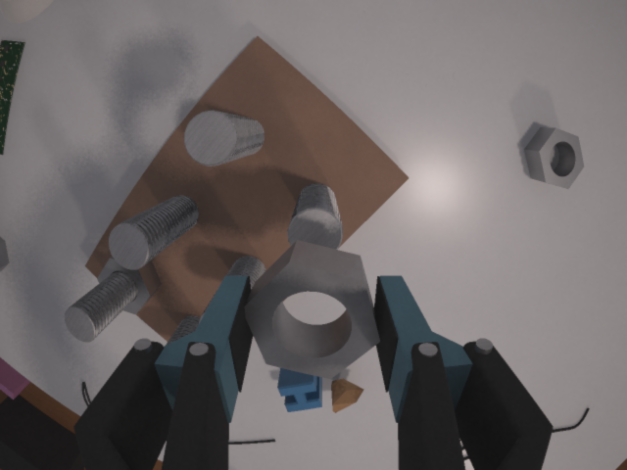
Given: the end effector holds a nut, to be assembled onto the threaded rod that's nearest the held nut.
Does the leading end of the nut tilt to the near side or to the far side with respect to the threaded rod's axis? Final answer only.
Near side
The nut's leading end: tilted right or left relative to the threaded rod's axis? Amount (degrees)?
2.6° right
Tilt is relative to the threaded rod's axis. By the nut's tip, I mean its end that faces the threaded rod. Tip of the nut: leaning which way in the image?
Right
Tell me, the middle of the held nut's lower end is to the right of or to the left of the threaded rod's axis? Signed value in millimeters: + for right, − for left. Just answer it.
1.1
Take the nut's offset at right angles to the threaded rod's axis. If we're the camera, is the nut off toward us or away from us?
away from us
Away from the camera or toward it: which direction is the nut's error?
Away from the camera.
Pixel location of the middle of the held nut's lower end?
x=315, y=296
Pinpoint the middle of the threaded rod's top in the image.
x=315, y=235
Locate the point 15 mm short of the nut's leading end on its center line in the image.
x=312, y=317
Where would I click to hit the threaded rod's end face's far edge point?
x=314, y=259
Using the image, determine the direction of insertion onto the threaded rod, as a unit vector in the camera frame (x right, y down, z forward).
[0.02, -0.28, 0.96]
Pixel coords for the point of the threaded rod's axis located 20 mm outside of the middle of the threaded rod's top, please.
x=314, y=250
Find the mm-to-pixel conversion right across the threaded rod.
2.4
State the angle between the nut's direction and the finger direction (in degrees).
6.7
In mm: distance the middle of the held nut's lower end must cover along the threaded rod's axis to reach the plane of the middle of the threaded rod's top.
27.3 mm
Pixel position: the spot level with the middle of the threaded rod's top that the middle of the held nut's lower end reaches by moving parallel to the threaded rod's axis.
x=316, y=268
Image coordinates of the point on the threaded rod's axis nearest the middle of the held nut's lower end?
x=314, y=257
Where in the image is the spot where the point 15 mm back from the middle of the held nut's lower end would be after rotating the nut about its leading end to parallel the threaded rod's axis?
x=315, y=316
